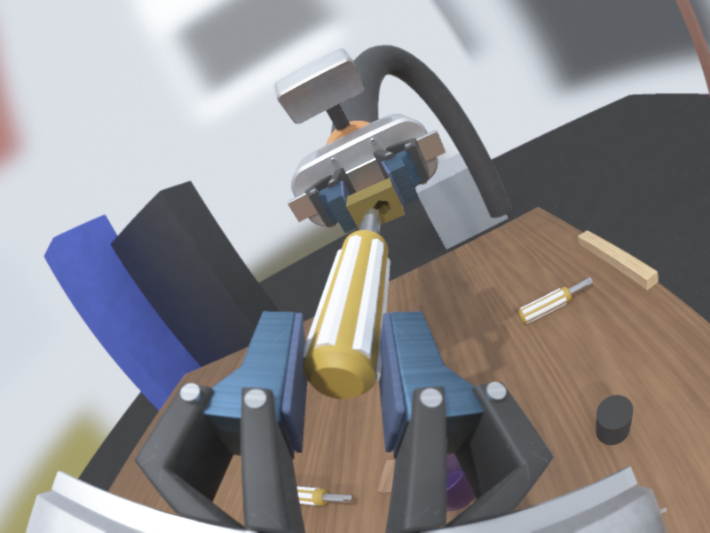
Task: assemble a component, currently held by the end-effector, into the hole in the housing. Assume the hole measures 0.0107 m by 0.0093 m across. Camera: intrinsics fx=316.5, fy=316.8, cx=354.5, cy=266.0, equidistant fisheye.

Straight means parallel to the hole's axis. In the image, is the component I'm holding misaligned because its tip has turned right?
Yes

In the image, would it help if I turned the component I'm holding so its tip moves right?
No

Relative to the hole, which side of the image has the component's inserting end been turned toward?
Right

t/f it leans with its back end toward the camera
true

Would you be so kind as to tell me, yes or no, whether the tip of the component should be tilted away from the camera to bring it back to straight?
No

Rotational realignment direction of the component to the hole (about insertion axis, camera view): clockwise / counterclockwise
counterclockwise

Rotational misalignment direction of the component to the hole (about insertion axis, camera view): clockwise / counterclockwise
clockwise

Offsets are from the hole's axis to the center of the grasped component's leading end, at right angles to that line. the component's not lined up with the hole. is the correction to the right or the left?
to the right

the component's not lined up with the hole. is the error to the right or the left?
to the left

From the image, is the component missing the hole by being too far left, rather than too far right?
Yes
